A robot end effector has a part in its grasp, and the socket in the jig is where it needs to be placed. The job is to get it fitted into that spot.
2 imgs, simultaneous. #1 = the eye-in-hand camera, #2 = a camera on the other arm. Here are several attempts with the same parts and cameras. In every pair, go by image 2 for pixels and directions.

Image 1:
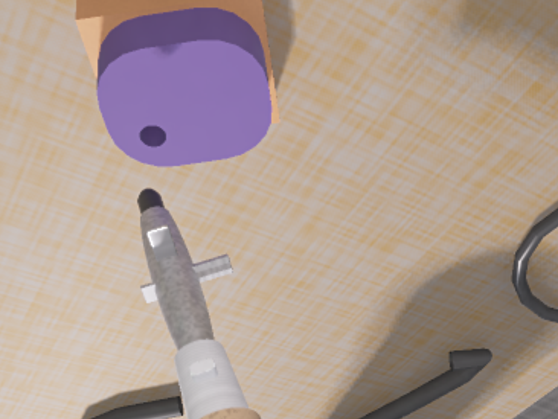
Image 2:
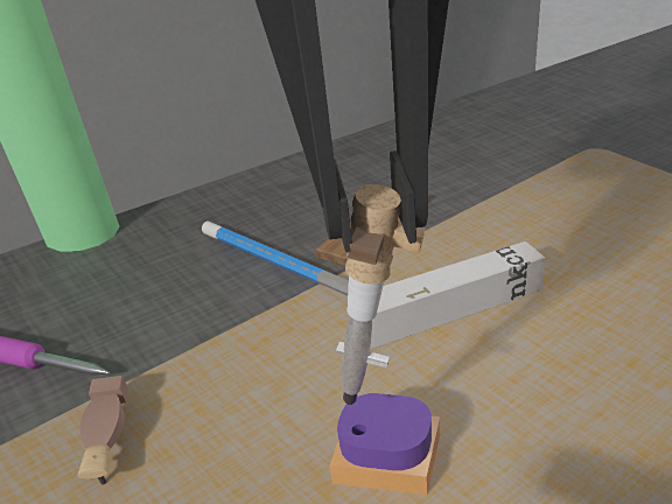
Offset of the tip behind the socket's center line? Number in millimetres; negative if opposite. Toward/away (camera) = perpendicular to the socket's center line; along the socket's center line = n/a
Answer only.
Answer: -0.8
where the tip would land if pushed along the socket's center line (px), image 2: (353, 432)

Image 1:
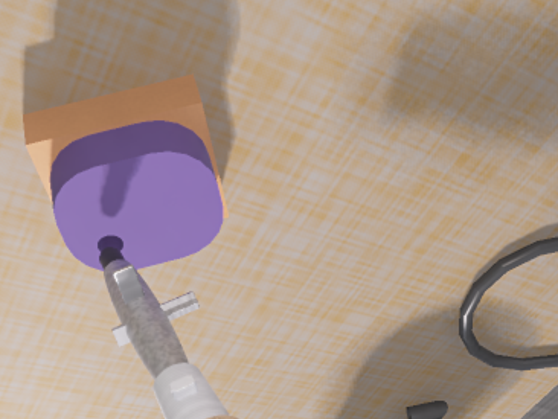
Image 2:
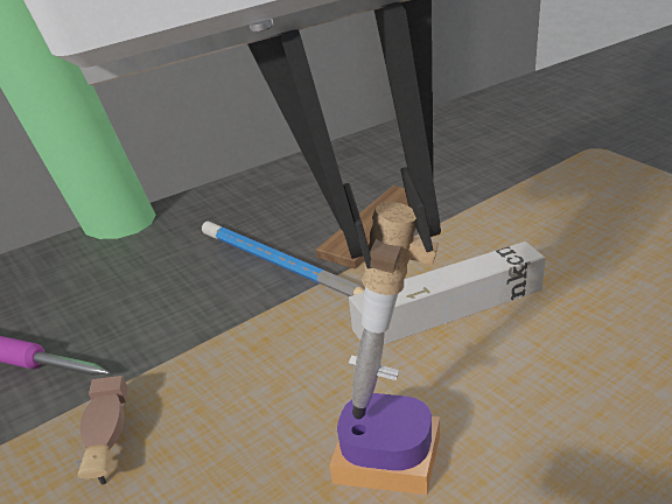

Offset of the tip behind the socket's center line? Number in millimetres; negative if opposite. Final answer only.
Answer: 2.2
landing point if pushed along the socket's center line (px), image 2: (359, 425)

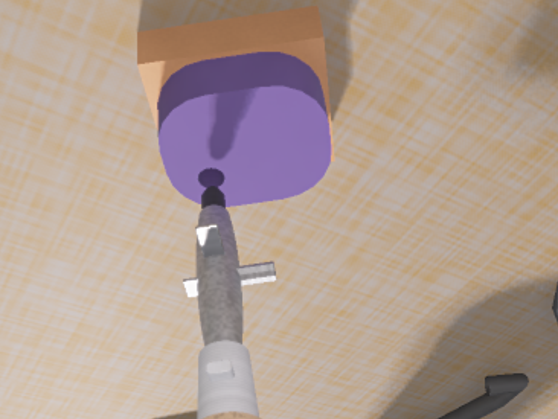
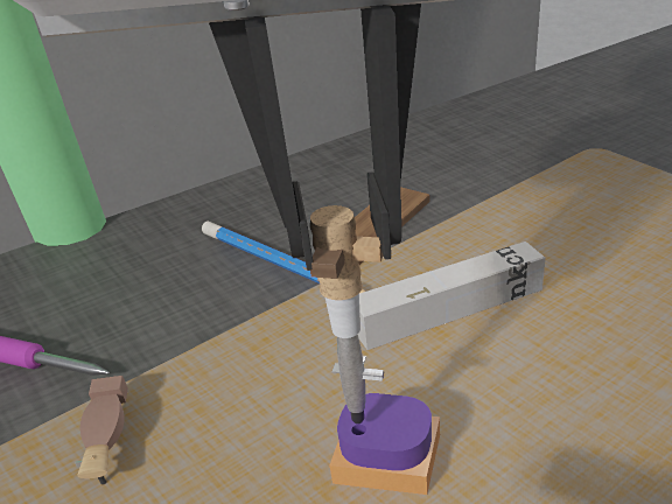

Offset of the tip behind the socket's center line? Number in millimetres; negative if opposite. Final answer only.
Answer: 0.2
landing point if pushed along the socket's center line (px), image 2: (359, 429)

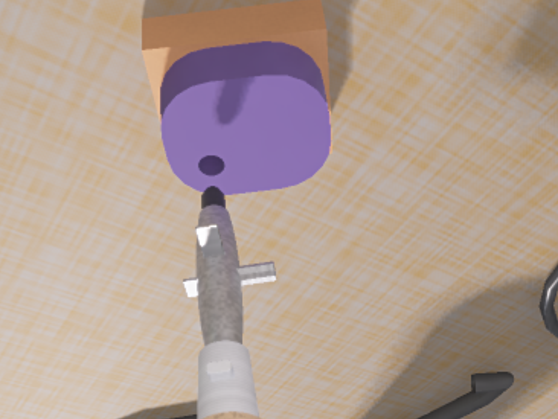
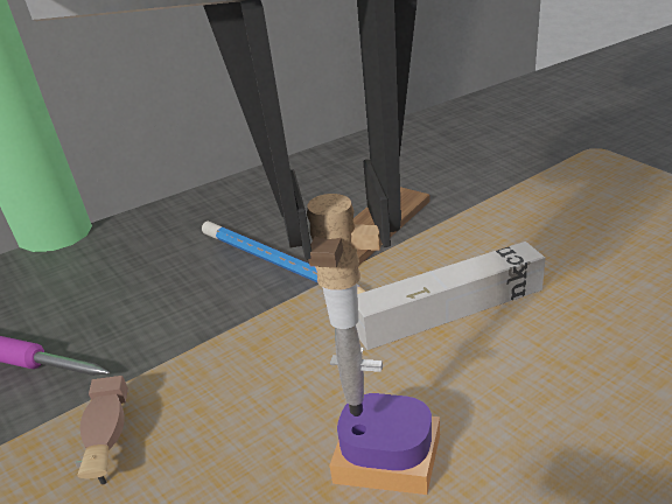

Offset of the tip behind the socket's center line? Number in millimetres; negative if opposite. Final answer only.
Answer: 0.3
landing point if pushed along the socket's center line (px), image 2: (358, 429)
